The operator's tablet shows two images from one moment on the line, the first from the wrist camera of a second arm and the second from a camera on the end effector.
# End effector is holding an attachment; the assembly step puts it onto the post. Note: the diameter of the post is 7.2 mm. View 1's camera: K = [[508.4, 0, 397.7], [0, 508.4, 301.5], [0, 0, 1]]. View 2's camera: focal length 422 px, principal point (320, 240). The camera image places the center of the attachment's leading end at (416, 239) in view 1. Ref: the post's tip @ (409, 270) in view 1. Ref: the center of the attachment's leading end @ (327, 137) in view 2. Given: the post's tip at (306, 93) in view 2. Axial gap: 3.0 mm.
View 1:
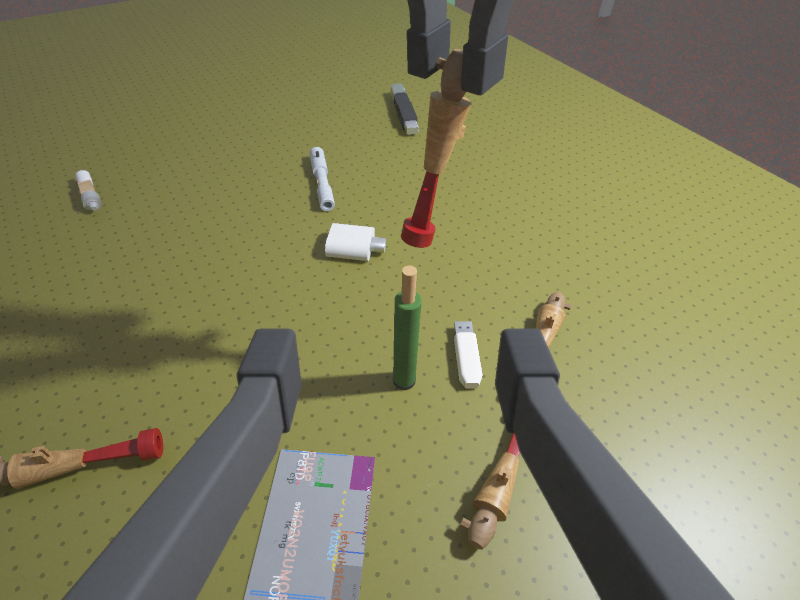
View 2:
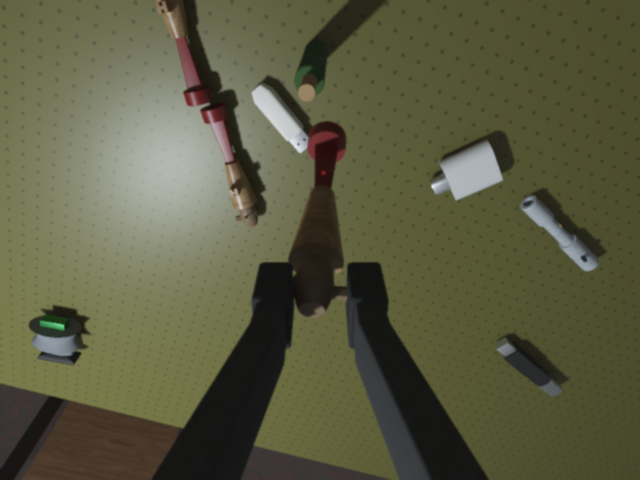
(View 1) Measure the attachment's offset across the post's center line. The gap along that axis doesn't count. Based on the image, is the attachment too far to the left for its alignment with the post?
No
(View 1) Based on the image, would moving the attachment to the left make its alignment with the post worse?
No
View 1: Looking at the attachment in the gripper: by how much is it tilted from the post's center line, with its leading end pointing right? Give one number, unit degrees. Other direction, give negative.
-9
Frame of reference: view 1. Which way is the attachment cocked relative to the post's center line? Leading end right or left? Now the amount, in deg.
left, 9 degrees
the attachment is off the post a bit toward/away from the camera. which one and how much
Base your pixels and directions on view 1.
away, 20 mm
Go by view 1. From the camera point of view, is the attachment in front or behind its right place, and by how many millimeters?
Behind, 20 mm
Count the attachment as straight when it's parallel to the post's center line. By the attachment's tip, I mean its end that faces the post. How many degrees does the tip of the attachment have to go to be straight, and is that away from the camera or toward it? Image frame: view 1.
11°, away from the camera
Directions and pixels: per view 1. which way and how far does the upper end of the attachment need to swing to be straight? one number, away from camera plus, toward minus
-11°
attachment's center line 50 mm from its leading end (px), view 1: (439, 146)
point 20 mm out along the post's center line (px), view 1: (411, 239)
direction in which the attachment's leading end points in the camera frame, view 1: [-0.19, 0.78, 0.60]
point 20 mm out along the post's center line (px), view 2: (303, 106)
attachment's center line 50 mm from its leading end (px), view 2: (320, 216)
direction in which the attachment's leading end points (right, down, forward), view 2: [0.06, -0.73, 0.68]
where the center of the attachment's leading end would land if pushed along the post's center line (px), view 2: (327, 135)
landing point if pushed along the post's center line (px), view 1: (416, 243)
